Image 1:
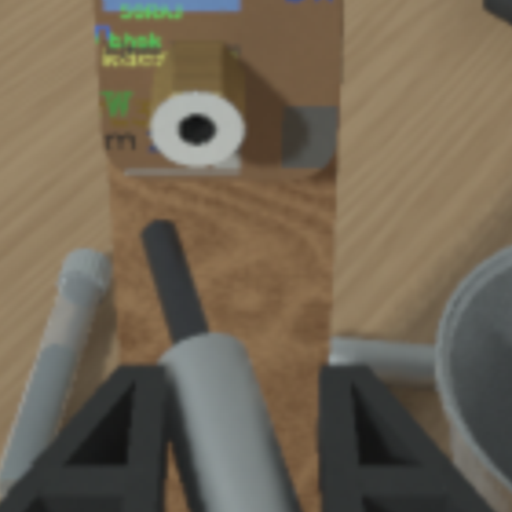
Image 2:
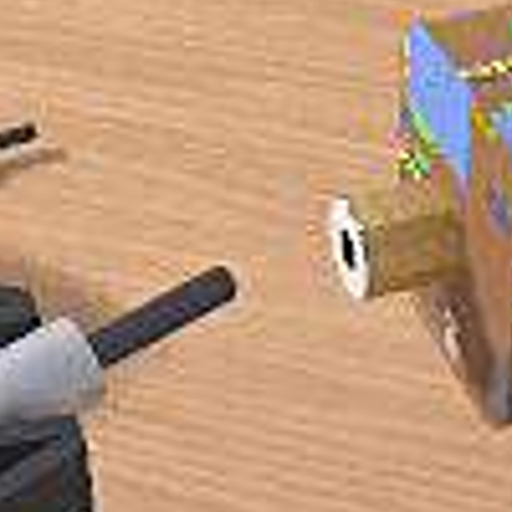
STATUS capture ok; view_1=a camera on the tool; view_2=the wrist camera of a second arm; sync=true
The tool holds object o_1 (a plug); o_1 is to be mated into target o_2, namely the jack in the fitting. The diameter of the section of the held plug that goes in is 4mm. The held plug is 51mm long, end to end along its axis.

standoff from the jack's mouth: 11.5 mm
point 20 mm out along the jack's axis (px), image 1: (191, 257)
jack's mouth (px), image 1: (197, 129)
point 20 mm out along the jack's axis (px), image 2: (160, 291)
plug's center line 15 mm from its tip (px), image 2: (106, 346)
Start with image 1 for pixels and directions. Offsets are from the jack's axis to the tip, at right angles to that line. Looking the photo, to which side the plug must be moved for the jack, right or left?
Right
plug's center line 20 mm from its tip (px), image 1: (205, 385)
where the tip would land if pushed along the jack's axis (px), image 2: (334, 256)
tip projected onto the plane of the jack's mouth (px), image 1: (162, 158)
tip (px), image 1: (157, 229)
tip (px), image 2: (229, 279)
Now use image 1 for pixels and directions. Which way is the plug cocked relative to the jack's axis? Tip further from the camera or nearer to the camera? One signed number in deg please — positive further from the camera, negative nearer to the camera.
-4
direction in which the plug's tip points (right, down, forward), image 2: [0.84, -0.36, 0.41]
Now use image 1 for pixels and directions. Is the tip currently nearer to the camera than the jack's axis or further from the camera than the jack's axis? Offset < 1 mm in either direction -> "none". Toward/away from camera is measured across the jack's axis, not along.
further
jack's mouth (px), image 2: (348, 249)
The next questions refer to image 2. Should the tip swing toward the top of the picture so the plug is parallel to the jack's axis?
no
